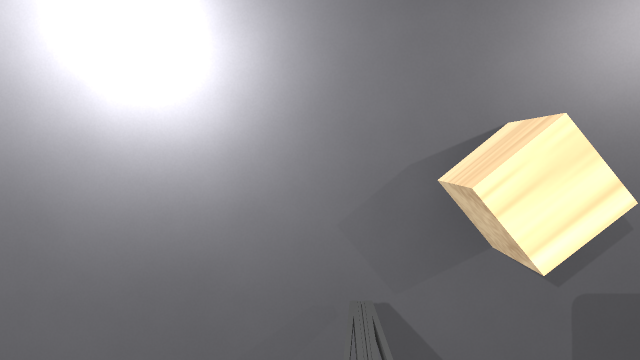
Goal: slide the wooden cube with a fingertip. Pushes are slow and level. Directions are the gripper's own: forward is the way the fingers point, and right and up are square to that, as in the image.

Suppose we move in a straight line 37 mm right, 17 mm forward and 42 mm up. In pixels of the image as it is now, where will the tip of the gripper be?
(477, 164)

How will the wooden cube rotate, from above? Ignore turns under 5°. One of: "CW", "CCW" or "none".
CW

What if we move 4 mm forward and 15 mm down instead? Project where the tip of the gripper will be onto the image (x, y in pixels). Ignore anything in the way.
(358, 330)

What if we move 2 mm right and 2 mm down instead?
(366, 309)
